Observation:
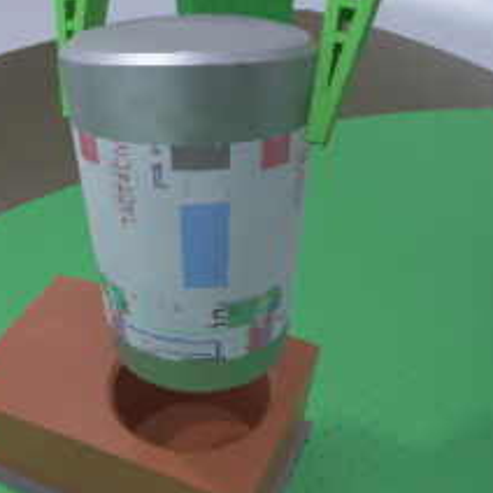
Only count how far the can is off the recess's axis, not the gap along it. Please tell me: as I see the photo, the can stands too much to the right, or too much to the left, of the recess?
Too much to the right

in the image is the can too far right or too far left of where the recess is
too far right

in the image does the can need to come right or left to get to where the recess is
left
